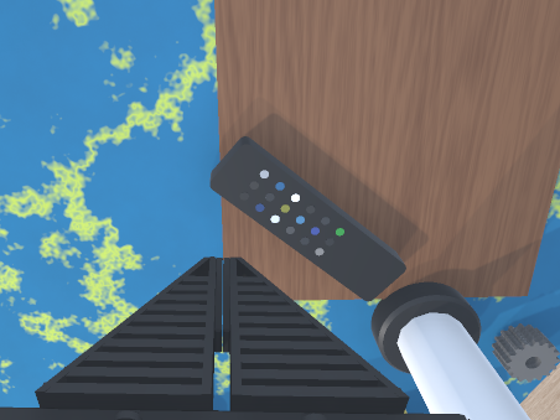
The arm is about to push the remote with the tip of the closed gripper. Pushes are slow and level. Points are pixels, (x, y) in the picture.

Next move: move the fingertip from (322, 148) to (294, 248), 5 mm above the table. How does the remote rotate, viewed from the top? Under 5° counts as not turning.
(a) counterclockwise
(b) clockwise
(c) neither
a
